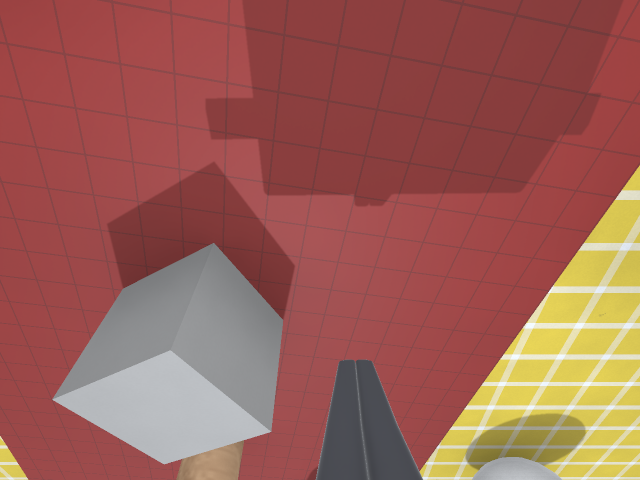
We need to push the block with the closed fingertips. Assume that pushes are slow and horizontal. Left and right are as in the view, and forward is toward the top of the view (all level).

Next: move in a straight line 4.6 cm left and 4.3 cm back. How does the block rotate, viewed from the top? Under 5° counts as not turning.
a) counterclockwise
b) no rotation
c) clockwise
c

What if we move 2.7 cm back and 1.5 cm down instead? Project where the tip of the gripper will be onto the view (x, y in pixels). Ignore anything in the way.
(348, 372)

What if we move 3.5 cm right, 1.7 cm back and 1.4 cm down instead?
(441, 360)
